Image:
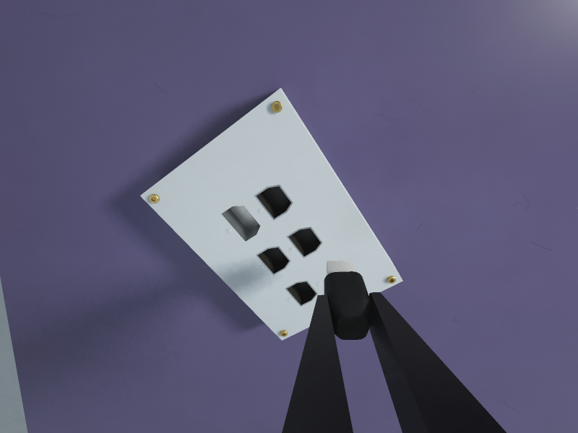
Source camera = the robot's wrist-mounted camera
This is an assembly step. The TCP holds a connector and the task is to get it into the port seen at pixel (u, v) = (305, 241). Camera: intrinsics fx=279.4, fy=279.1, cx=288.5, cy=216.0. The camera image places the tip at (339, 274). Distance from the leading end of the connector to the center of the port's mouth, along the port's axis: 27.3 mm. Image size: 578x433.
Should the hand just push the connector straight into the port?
No. Turn the connector 31° anticlockwise, as seen from its back end. Shift the connector 14.5 mm to the left and 5.4 mm toward the viewer. Then slide it straight in.
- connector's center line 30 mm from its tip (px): (350, 321)
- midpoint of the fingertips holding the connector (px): (347, 307)
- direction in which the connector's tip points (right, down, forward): [0.03, -0.42, 0.91]
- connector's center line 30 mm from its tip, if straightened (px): (352, 321)
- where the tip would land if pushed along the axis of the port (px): (332, 244)
